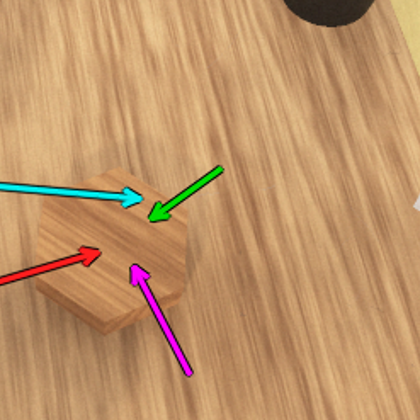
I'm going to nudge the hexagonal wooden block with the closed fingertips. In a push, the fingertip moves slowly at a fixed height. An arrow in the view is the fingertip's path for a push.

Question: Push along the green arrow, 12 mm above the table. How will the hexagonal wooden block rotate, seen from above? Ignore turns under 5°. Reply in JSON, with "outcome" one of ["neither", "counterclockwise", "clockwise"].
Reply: {"outcome": "neither"}
